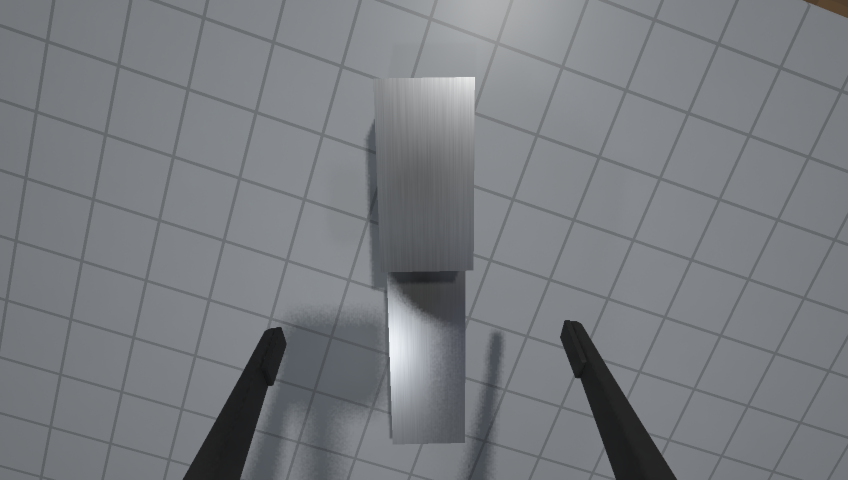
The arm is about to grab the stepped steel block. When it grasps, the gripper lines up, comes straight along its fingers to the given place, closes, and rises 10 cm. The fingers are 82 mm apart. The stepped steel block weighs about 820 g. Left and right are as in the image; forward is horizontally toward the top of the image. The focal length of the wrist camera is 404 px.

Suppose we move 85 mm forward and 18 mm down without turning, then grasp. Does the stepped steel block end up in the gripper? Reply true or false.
false

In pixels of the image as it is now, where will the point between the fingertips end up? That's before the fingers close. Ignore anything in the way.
(424, 42)

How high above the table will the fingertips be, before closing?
38 mm
